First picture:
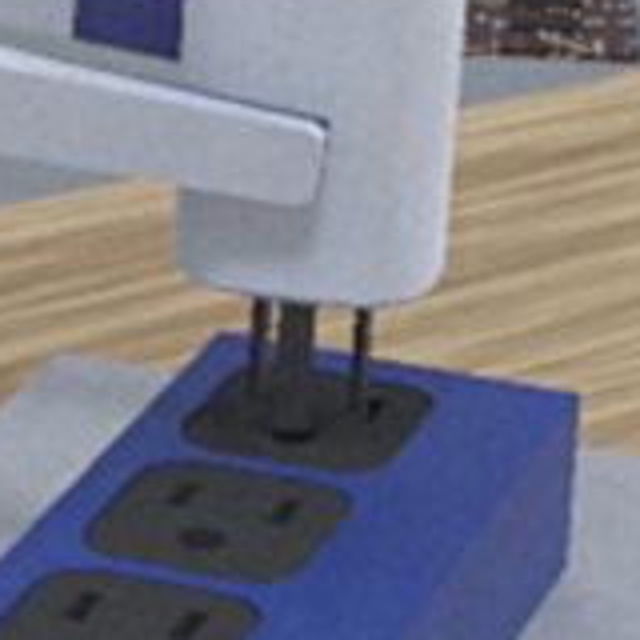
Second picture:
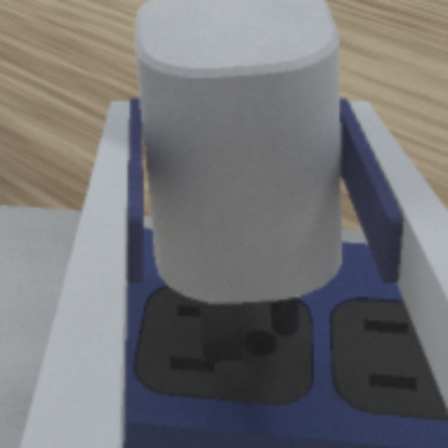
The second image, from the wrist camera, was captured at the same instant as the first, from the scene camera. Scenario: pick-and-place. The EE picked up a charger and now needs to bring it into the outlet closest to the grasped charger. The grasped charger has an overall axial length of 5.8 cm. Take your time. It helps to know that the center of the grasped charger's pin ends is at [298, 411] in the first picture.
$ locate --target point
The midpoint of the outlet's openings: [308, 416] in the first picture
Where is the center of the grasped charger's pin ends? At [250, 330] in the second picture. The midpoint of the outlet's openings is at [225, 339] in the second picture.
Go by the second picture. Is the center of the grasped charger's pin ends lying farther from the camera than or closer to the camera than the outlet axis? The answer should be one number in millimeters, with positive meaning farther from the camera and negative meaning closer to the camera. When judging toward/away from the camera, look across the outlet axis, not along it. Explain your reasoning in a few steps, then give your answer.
The second picture: tip at [250, 330], outlet at [225, 339]
The first picture: tip at [298, 411], outlet at [308, 416]
Let g be the gap along the axis, d the offset away from the second picture's camera, and s the offset to the right in the second picture
s ≈ 4.2 mm
In the second picture it looks 1.7 mm out along the axis: 0.74 g + 0.67 d - 0.01 s = 1.7
In the first picture it looks -1.2 mm across the axis (right is positive): 0.96 d - 0.28 s = -1.2
Solving: g = 2.4 mm, d = 0.0 mm
Answer: 0.0
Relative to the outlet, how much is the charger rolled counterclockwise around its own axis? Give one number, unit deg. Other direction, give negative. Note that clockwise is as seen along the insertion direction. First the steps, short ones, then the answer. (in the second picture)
Across its tip, its midline runs from [202, 333] to [299, 327]
Matched to the outlet, that would run from [202, 329] to [299, 331]
So it's rolled about 8° counterclockwise
Answer: 8
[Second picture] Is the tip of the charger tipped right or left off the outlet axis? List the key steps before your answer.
Tip at [250, 330]
50 mm back along its center line: [235, 67]
If it were straight, that would be at [259, 67]
The difference has a component of 23.4 px left
At about 6.69 px/mm, that's 23.4 / 6.69 = 3.5 mm
Its top leans asin(3.5 / 50) = 4° that way, so its tip points right
Answer: right
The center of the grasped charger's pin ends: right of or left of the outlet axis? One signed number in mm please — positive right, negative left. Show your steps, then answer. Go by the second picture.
Tip at [250, 330], outlet at [225, 339]
Gap along the axis ≈ 2.4 mm
Pushed straight in, it lands at [250, 341]
Its miss has a component of 25.1 px right
Scale that way ≈ 5.92 px/mm
Offset = 25.1 / 5.92 = 4.2 mm
Answer: 4.2
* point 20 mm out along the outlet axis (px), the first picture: [315, 264]
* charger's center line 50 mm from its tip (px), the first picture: [325, 7]
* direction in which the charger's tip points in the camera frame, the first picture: [-0.07, 0.88, 0.46]
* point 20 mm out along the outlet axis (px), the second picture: [227, 243]
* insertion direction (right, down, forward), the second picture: [0.02, 0.92, 0.39]
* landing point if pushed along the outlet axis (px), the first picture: [298, 429]
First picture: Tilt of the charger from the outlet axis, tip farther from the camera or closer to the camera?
closer
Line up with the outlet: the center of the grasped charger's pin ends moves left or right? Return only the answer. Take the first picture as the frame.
right
